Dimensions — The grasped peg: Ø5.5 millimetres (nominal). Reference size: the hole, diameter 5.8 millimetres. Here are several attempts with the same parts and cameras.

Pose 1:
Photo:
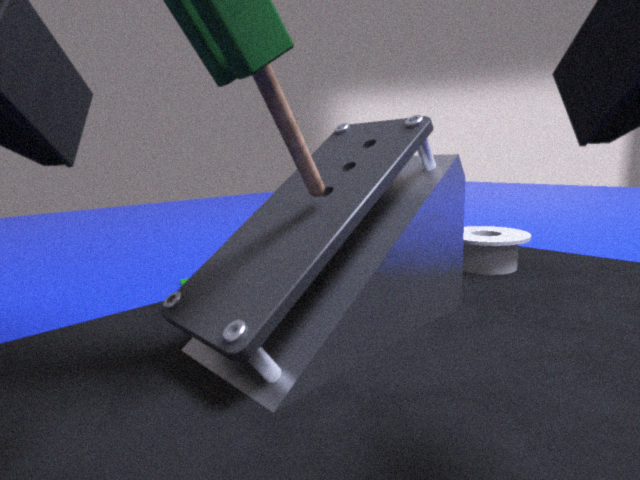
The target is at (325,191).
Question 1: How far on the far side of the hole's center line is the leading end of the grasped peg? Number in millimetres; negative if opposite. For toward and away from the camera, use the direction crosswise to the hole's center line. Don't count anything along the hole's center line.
-5.9
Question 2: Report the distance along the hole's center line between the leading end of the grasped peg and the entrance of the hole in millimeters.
3.3 mm

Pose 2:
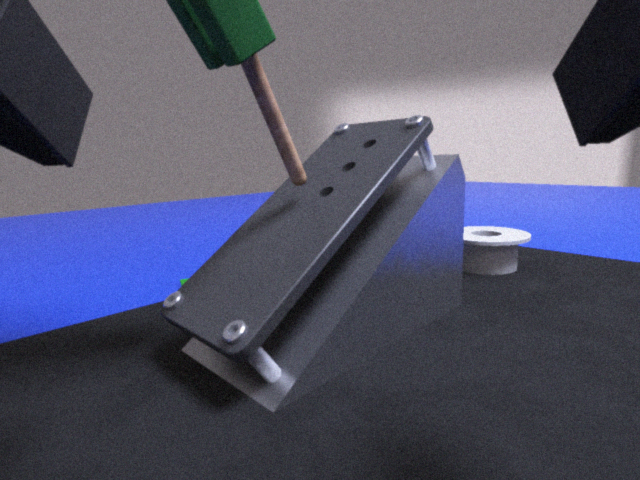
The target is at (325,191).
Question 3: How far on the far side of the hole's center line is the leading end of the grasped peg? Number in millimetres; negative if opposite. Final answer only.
4.3
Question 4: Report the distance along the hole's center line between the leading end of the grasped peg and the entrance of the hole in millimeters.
4.9 mm

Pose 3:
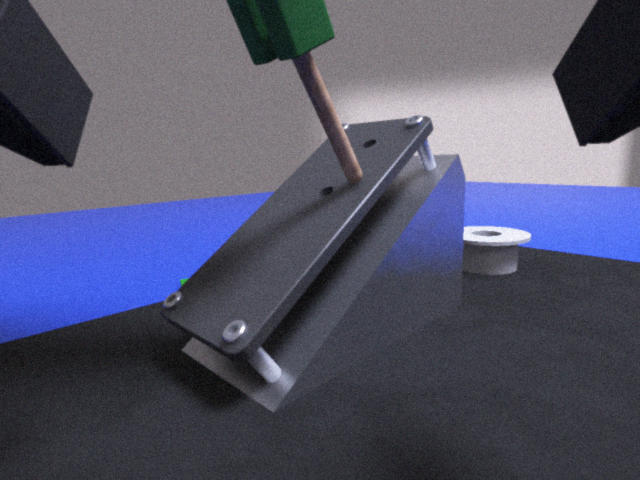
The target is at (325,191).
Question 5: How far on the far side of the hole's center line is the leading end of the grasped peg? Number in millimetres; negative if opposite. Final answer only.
-4.0
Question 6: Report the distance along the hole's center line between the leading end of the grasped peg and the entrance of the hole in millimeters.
0.2 mm

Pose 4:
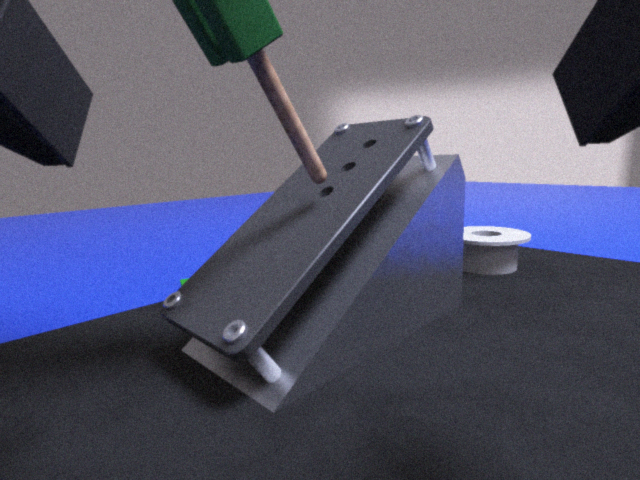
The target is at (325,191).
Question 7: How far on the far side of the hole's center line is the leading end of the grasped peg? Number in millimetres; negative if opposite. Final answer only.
-3.6
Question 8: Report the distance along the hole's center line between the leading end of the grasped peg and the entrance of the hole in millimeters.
5.8 mm
